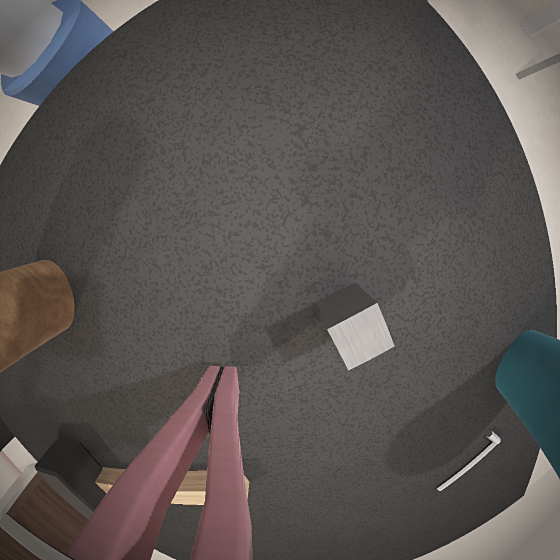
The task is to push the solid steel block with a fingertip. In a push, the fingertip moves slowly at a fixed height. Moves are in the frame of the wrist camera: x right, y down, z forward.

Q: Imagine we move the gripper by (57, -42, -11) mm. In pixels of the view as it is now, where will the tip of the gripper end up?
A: (341, 300)

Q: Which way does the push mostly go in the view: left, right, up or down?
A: right

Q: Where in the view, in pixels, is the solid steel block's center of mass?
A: (352, 323)

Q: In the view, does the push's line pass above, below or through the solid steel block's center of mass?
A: Above it

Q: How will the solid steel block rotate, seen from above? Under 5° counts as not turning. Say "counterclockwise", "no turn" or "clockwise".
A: clockwise
